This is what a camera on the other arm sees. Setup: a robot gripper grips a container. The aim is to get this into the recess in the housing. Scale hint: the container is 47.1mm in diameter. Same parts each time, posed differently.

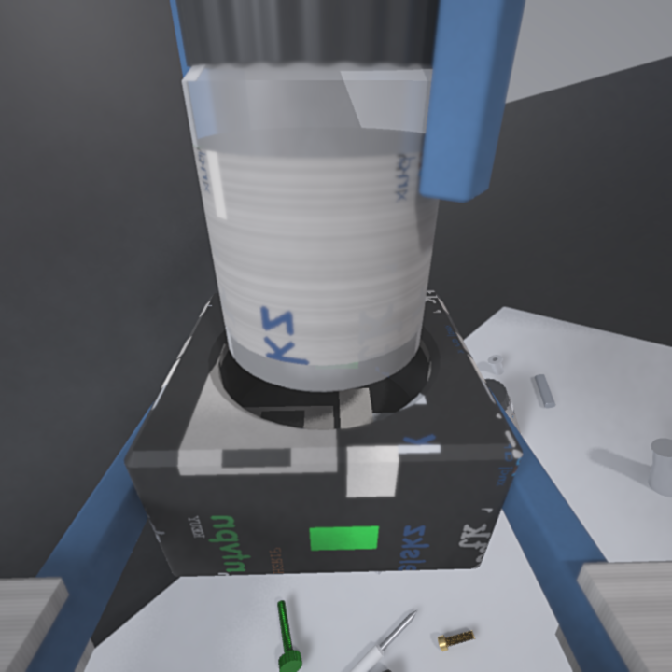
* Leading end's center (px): (324, 335)
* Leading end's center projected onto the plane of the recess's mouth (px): (325, 346)
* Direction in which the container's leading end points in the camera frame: [0.00, 0.84, 0.54]
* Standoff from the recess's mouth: 3.3 mm

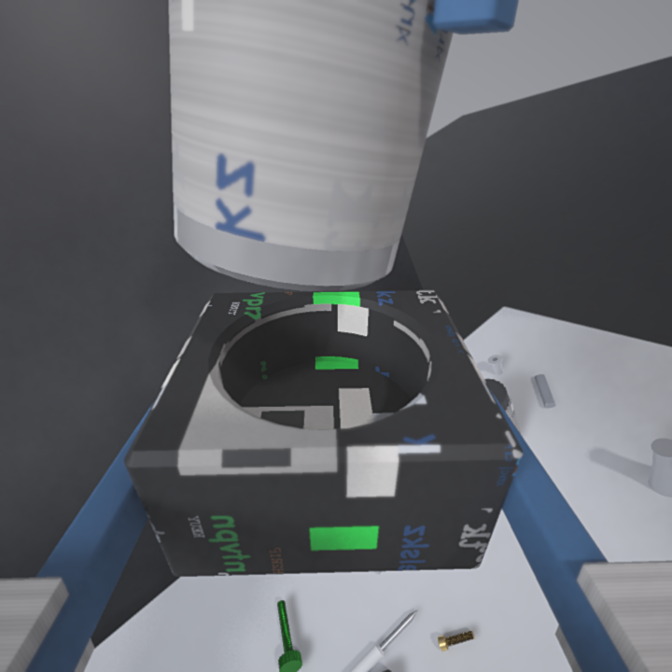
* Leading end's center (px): (288, 251)
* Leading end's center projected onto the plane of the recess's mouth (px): (294, 345)
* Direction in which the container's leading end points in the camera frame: [-0.17, 0.86, 0.48]
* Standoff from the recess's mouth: 25.5 mm

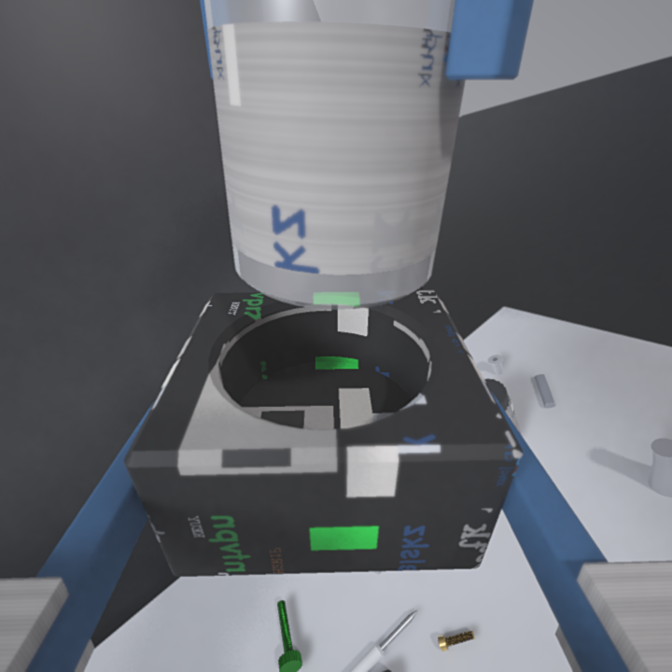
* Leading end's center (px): (333, 266)
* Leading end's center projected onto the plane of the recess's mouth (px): (334, 332)
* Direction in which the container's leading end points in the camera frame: [-0.03, 0.84, 0.54]
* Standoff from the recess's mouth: 19.1 mm

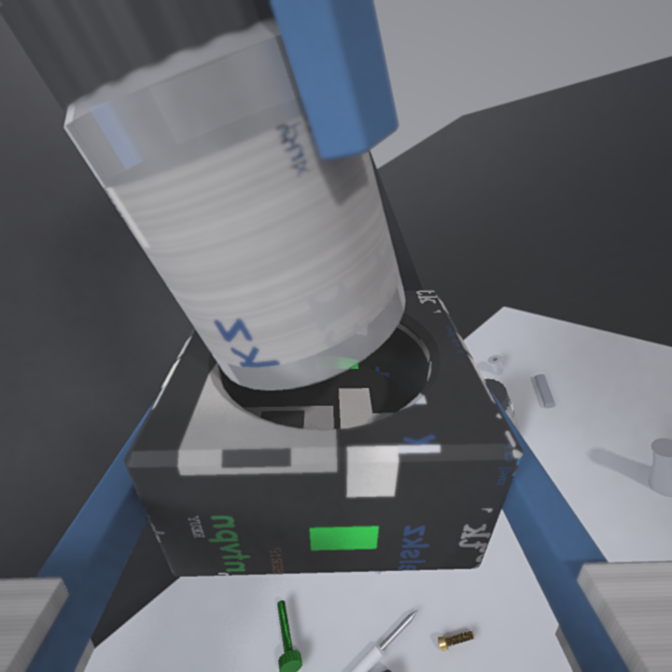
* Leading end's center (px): (312, 325)
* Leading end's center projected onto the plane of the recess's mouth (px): (313, 348)
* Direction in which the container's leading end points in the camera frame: [0.31, 0.77, 0.56]
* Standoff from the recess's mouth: 6.9 mm

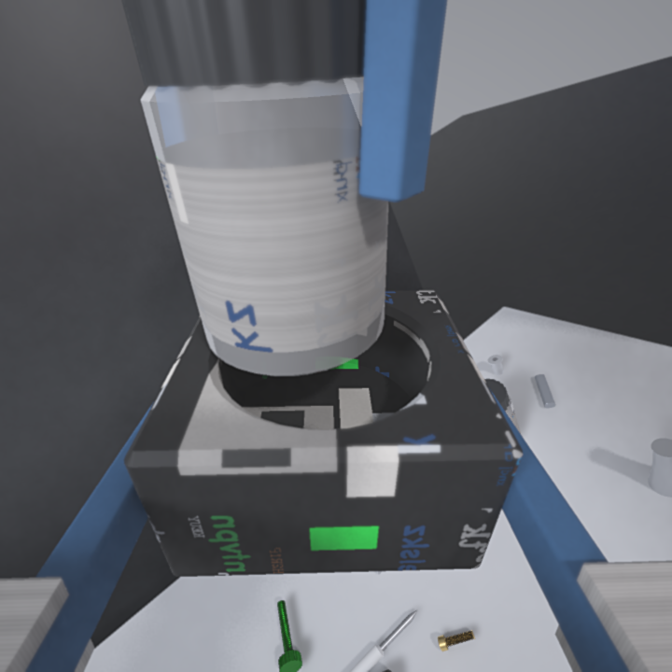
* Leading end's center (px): (296, 324)
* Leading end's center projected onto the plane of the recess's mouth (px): (297, 330)
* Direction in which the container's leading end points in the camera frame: [0.04, 0.82, 0.57]
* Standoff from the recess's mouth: 1.7 mm

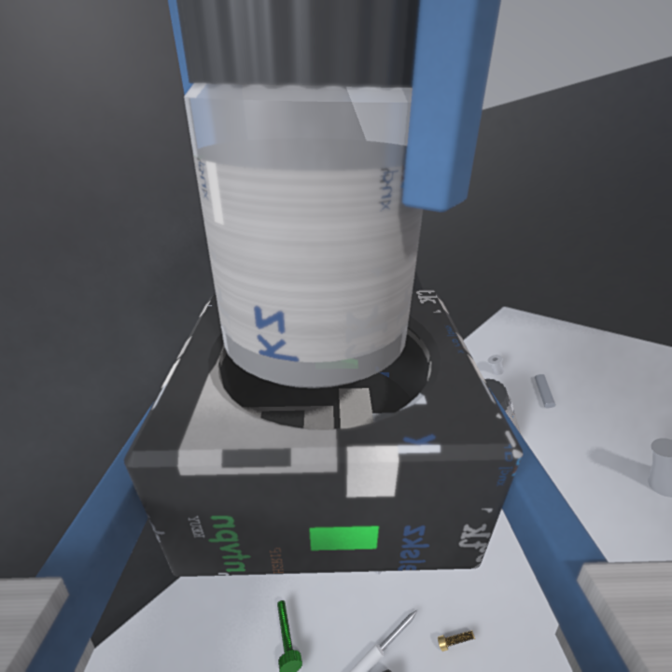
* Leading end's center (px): (315, 335)
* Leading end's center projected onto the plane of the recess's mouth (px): (315, 337)
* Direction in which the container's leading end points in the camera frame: [-0.02, 0.85, 0.53]
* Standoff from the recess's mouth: 0.6 mm

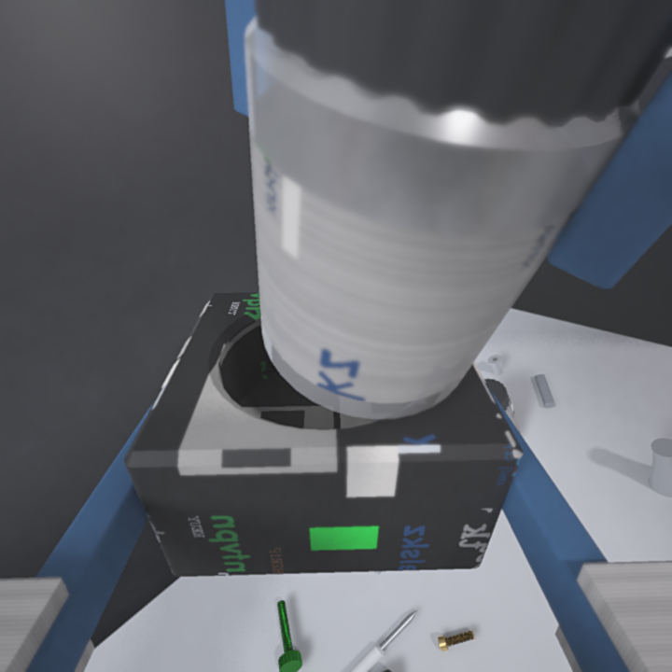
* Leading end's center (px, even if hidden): (365, 329)
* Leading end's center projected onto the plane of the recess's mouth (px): (364, 362)
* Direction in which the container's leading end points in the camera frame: [-0.11, 0.61, 0.78]
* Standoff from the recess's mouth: 9.3 mm
